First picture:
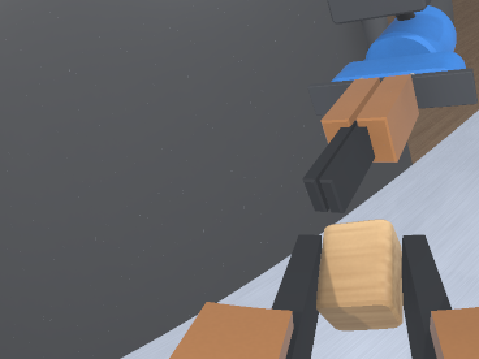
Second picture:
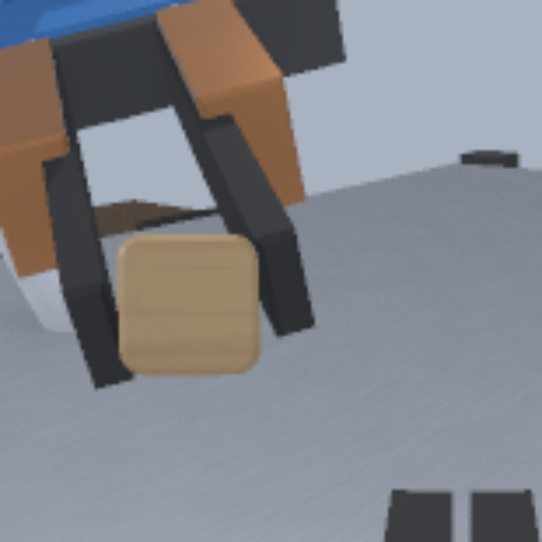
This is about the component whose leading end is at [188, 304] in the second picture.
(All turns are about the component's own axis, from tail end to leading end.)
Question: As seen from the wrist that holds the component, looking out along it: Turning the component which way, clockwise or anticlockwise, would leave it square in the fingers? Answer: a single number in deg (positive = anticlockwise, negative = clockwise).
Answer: -15

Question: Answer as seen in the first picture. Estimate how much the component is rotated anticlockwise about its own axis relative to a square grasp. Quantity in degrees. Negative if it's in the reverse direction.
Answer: 15

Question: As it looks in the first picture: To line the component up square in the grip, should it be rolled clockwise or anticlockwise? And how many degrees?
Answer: clockwise, 15°

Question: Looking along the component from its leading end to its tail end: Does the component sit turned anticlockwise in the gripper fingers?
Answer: no
